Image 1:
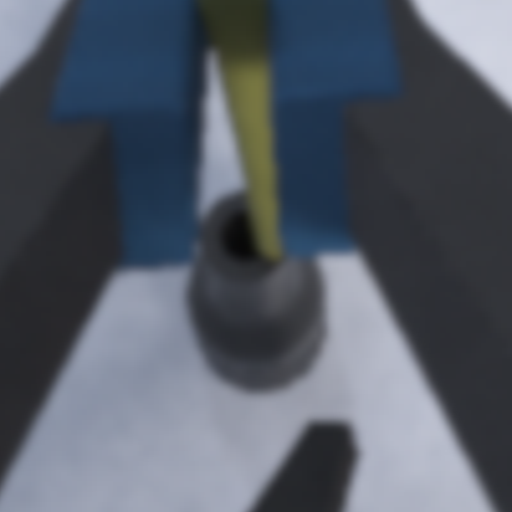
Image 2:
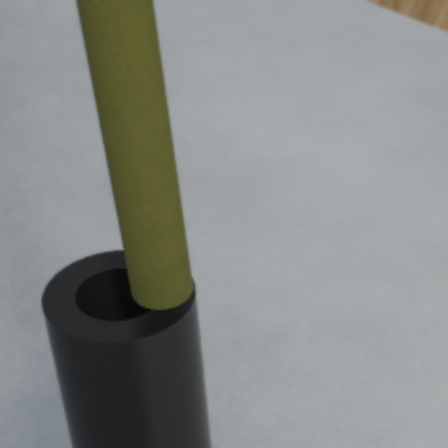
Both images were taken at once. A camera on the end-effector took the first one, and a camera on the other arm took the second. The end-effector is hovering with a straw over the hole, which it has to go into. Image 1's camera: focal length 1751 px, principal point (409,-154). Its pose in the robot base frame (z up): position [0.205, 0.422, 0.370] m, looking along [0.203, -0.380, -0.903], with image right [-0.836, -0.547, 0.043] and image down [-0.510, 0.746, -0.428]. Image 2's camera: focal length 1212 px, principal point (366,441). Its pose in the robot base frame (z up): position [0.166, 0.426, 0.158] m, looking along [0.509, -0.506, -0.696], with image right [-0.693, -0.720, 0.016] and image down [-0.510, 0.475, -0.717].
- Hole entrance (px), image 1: (245,235)
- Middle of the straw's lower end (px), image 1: (277,239)
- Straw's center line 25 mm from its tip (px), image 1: (272,213)
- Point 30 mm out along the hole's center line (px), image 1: (237,189)
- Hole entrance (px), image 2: (119,294)
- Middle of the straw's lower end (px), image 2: (162,288)
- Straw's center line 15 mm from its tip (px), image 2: (141,161)
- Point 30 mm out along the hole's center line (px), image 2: (74,6)
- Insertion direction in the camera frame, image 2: [-0.02, 0.72, 0.70]
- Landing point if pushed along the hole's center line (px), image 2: (164,308)
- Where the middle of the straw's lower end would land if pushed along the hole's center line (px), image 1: (277,242)

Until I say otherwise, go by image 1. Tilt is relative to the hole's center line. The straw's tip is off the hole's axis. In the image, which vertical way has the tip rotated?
Up

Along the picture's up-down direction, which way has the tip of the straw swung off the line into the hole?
Upward

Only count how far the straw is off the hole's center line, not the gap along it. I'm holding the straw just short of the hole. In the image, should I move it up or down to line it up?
up

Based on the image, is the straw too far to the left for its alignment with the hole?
No

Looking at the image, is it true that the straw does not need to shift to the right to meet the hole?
Yes

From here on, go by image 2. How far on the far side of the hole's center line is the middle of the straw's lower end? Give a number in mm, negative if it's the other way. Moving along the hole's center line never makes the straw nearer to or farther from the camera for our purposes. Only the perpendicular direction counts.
-3.2

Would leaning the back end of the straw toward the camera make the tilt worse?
Yes
